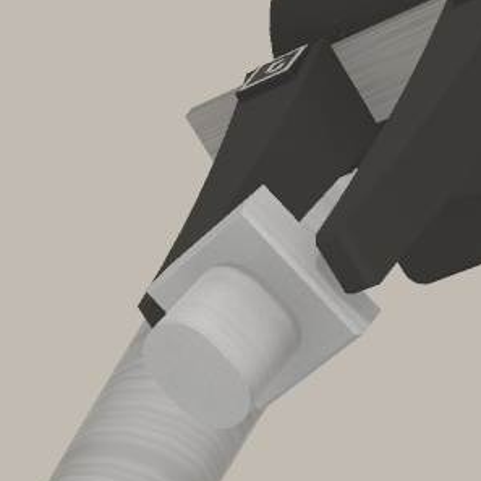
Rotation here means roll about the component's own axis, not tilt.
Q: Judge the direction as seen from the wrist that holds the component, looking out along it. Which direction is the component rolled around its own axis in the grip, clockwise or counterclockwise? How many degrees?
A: Clockwise, 16°

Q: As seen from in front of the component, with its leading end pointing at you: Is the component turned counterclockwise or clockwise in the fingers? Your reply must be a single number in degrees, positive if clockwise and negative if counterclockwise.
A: -16
